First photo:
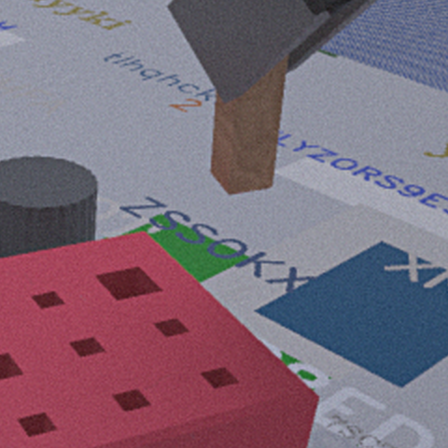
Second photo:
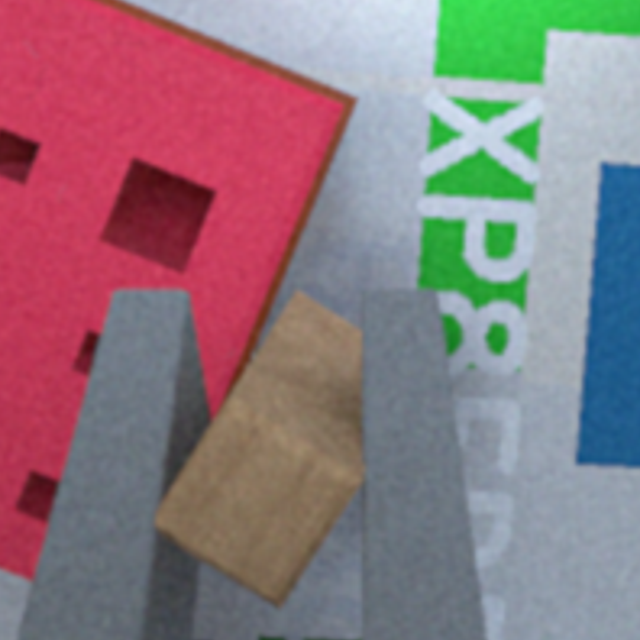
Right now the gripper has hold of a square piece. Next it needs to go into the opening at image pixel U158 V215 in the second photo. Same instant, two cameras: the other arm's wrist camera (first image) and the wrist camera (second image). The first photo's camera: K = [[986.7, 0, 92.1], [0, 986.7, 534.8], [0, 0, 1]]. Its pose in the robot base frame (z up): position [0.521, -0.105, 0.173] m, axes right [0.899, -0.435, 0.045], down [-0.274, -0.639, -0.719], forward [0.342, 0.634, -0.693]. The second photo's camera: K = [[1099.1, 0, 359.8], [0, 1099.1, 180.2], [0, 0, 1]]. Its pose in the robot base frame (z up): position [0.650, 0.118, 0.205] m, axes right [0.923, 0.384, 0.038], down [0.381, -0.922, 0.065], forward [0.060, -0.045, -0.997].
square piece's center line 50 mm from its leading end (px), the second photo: (265, 475)
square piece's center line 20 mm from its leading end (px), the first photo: (248, 100)
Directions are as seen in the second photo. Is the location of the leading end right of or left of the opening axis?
right
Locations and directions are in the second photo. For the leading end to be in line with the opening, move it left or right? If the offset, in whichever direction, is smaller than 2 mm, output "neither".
left
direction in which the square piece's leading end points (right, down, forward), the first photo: [0.02, 0.69, 0.72]
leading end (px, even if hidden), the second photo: (312, 352)
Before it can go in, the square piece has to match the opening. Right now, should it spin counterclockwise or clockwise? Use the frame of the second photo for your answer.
counterclockwise
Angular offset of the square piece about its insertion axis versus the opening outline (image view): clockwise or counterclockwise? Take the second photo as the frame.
clockwise
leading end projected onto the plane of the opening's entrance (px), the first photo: (226, 273)
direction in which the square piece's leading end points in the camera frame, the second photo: [0.03, -0.04, 1.00]
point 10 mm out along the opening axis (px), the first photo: (131, 247)
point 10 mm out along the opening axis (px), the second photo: (147, 222)
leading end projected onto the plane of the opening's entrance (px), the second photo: (313, 315)
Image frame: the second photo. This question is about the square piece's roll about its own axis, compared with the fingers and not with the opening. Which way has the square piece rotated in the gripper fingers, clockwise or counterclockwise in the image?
Clockwise
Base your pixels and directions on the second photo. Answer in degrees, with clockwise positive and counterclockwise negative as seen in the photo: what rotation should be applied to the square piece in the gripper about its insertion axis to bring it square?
-32°
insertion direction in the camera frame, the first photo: [-0.04, 0.72, 0.69]
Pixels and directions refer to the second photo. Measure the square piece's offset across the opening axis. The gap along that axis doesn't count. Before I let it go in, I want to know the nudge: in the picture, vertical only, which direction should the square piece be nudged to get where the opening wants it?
Up
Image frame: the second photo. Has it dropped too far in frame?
Yes
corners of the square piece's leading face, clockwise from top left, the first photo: (214, 176), (251, 170), (267, 188), (229, 195)
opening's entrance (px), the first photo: (128, 283)
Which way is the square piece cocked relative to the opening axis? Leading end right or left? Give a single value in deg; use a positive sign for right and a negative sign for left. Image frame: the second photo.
4
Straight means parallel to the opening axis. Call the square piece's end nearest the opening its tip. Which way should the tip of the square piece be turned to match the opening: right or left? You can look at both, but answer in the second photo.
Left
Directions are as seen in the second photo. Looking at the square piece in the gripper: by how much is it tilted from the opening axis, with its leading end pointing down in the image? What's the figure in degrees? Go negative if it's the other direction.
1
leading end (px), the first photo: (240, 182)
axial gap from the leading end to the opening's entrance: 25 mm
